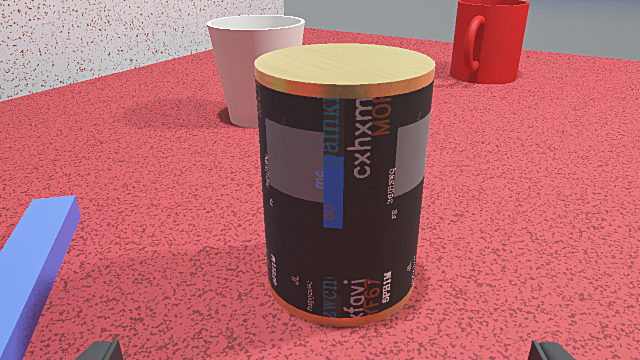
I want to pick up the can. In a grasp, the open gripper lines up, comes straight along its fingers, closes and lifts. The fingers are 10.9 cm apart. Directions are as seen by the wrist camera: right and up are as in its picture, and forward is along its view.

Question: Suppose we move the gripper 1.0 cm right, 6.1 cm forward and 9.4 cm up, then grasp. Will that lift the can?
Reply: Yes.
